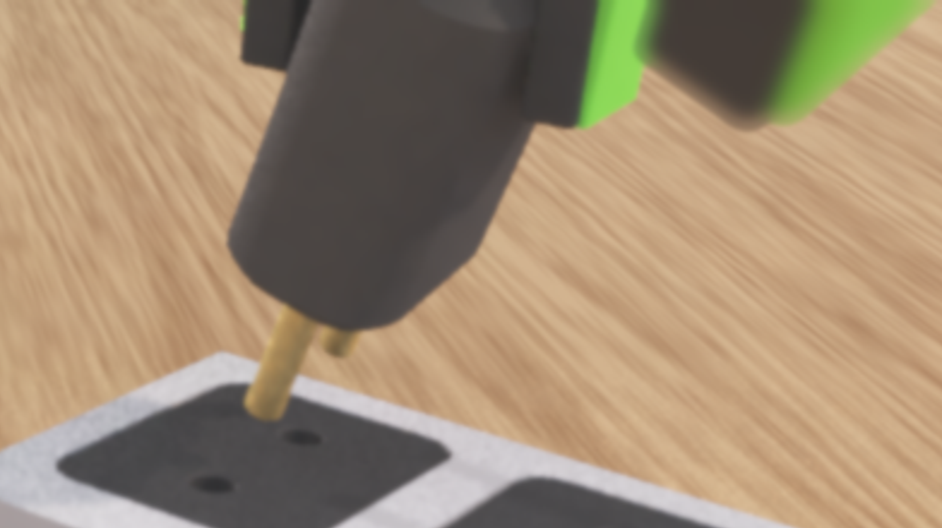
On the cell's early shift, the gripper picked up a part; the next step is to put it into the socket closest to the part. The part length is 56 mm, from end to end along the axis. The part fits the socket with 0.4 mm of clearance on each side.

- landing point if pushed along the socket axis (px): (292, 437)
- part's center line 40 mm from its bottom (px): (426, 73)
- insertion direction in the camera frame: [-0.08, 0.88, 0.46]
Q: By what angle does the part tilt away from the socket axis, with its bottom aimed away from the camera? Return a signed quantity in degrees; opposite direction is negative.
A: 12
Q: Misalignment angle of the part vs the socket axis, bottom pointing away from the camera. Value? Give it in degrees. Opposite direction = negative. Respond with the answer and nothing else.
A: 12
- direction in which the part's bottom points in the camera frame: [-0.29, 0.72, 0.63]
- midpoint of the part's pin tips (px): (299, 379)
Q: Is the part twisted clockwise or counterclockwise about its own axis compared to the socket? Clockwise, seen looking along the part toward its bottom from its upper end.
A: counterclockwise
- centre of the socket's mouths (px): (258, 458)
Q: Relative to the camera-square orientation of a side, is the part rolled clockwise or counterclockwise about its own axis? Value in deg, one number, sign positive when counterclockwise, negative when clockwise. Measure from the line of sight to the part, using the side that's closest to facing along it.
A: -15
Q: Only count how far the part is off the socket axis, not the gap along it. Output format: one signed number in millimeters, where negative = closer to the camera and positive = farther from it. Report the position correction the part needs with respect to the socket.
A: -7
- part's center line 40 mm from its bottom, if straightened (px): (340, 28)
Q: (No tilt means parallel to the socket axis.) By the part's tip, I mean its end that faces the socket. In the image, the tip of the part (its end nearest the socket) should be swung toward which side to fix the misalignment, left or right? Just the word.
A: right
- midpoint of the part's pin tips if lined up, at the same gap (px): (264, 399)
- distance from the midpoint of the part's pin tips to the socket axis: 8 mm
